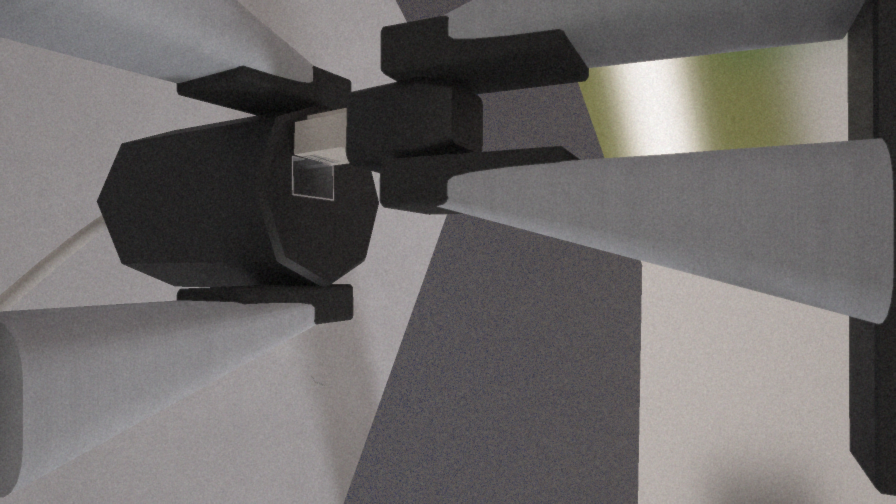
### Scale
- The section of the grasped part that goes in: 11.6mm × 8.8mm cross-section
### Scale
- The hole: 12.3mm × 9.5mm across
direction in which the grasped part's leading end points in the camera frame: [-0.85, 0.02, 0.53]

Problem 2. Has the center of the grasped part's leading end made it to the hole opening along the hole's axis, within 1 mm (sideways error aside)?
yes
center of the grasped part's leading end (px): (314, 144)

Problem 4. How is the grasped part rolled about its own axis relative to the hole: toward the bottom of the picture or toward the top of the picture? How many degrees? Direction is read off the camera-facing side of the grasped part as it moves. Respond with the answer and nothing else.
up, 3°

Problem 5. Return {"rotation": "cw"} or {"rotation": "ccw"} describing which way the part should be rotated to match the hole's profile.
{"rotation": "ccw"}
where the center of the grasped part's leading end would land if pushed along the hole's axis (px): (311, 145)

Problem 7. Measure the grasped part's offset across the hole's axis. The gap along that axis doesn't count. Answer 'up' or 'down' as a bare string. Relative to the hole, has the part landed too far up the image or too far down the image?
up

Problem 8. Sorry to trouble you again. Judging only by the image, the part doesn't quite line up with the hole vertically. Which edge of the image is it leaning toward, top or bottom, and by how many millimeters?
Top, 7 mm
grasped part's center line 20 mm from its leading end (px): (390, 132)
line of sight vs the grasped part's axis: 46°

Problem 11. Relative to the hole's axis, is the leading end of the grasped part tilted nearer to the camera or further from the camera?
further
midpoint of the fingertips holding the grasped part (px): (406, 127)
